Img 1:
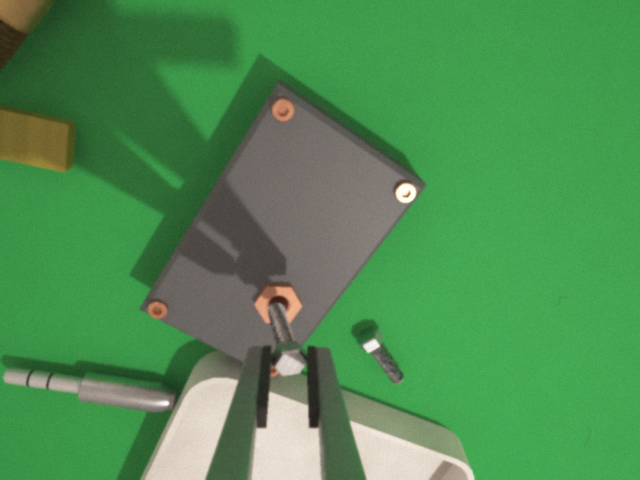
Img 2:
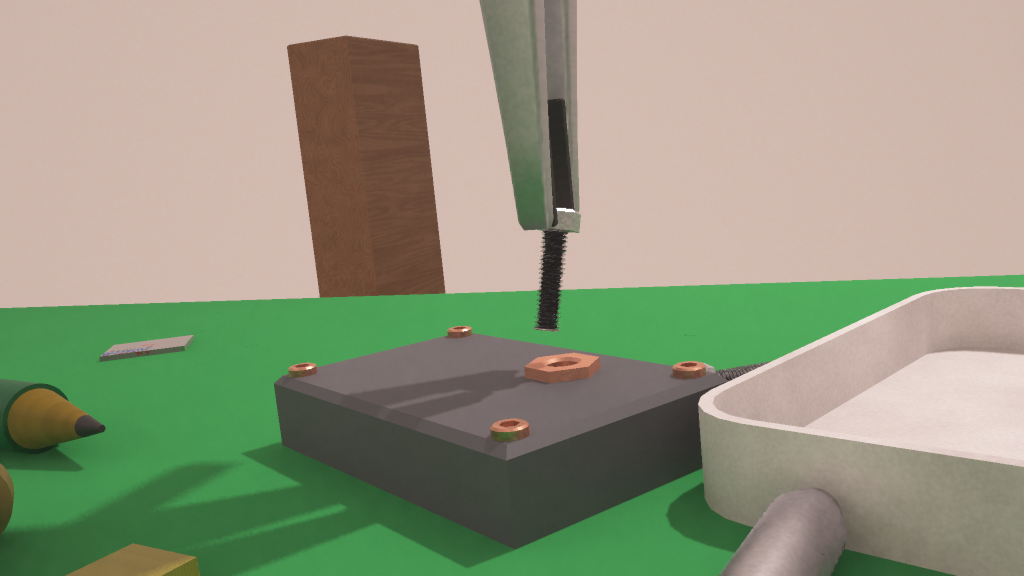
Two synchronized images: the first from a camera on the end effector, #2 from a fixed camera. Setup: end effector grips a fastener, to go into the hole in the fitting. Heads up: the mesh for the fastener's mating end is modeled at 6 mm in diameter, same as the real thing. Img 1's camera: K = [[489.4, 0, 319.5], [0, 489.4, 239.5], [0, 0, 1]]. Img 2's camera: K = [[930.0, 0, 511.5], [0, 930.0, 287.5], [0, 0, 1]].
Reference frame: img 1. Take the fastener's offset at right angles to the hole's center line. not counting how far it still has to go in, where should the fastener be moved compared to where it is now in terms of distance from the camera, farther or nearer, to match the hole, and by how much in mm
farther, 3 mm

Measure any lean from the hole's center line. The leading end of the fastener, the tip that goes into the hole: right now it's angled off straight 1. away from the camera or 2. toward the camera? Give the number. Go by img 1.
2

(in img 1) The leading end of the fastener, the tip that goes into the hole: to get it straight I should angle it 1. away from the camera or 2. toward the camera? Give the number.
1

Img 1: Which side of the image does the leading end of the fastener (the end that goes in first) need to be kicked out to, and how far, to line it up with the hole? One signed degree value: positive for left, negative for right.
-12°

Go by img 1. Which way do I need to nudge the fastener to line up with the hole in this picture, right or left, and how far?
Right, 1 mm
